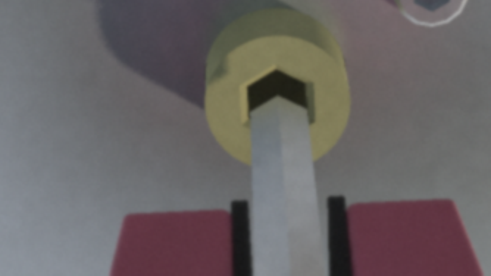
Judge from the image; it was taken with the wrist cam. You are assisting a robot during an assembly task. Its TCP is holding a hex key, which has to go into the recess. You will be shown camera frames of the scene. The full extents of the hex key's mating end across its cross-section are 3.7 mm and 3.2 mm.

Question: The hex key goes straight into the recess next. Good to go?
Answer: Yes. It's lined up and straight, so push it straight in.
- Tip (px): [279, 124]
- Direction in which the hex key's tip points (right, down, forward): [0.00, -0.26, 0.97]
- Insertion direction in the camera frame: [0.00, -0.26, 0.97]
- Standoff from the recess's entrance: 3.0 mm
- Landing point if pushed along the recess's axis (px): [277, 103]
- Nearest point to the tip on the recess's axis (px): [279, 124]
